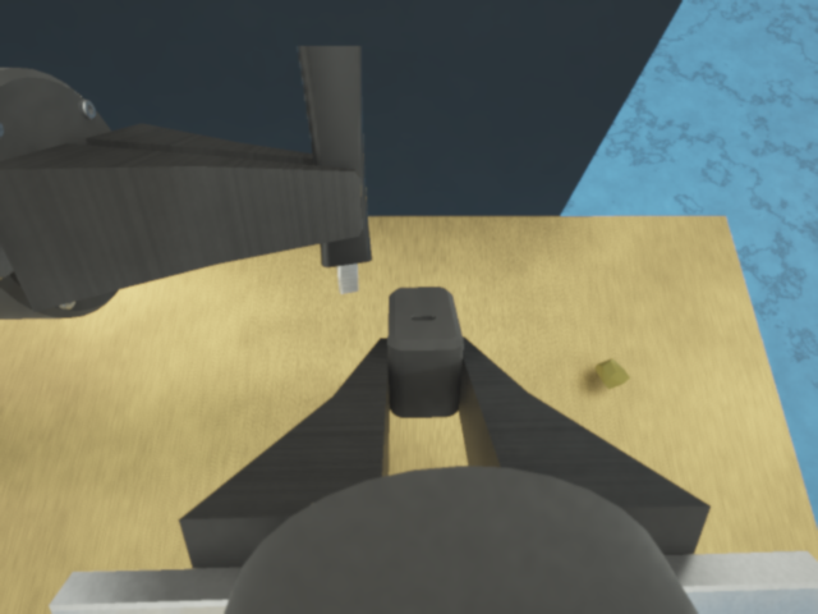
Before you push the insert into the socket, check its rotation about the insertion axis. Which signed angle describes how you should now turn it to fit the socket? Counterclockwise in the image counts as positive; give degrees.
-18°
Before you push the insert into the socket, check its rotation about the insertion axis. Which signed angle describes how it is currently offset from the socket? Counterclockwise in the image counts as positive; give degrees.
+18°
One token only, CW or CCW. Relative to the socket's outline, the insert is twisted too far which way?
CCW
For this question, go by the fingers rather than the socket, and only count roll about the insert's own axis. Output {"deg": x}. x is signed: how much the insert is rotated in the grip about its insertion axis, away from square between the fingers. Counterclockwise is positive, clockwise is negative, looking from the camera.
{"deg": 18}
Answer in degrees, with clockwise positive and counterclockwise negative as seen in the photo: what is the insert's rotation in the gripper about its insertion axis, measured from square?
-18°
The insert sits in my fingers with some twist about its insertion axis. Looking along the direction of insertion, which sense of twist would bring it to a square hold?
Clockwise
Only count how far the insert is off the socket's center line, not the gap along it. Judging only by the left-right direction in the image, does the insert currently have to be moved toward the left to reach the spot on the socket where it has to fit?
No
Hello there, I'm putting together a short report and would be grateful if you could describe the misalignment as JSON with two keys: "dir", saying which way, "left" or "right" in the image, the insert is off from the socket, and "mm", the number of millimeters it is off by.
{"dir": "left", "mm": 21.2}
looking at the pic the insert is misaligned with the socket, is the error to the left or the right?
to the left
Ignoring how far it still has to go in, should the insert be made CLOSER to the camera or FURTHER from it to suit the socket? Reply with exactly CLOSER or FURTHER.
CLOSER
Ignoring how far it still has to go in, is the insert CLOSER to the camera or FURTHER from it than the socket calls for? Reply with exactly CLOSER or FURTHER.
FURTHER
